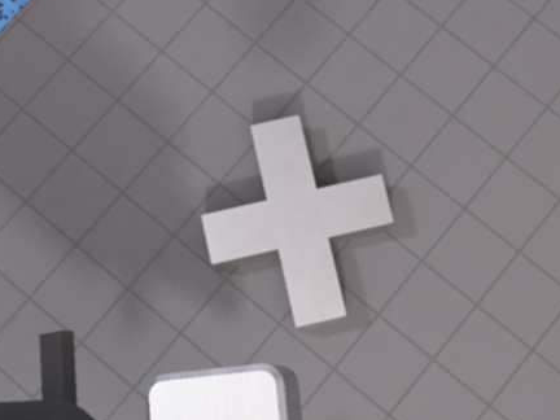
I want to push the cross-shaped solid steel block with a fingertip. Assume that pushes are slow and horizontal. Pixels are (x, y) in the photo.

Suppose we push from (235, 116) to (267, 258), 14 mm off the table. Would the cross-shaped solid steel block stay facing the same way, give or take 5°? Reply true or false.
false
